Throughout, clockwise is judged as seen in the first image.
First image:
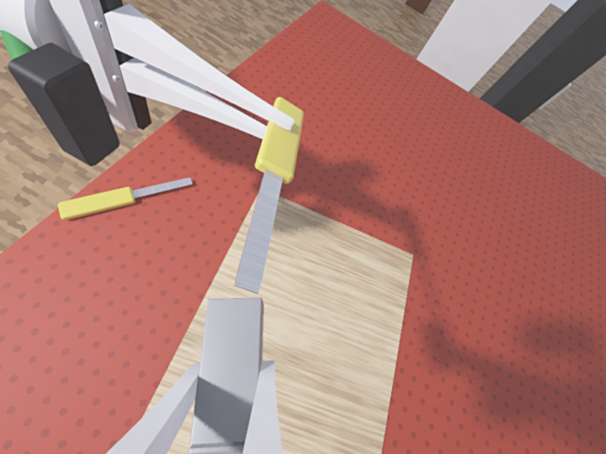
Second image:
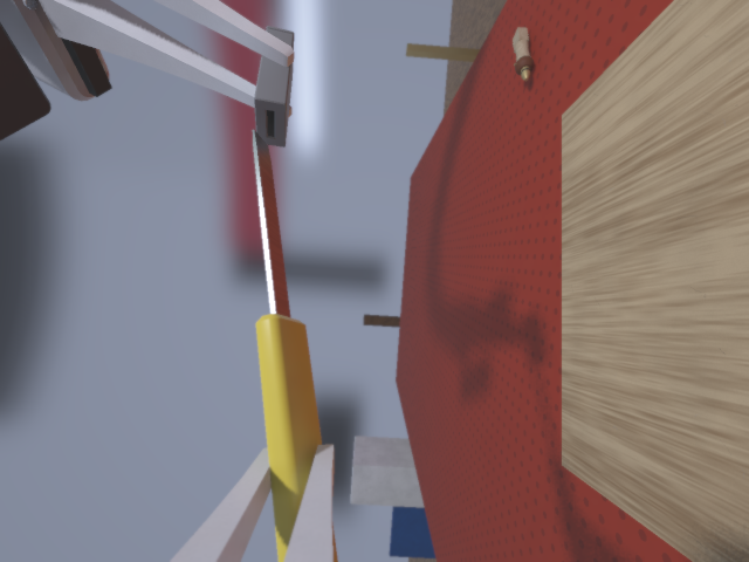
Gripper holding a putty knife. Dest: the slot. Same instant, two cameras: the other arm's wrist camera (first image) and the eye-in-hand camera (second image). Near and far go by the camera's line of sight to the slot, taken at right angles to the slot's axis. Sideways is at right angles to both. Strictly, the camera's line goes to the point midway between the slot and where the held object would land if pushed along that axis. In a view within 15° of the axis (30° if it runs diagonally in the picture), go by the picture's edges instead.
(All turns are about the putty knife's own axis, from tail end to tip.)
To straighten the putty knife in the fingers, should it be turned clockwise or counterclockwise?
Counterclockwise

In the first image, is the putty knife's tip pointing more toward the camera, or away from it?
Toward
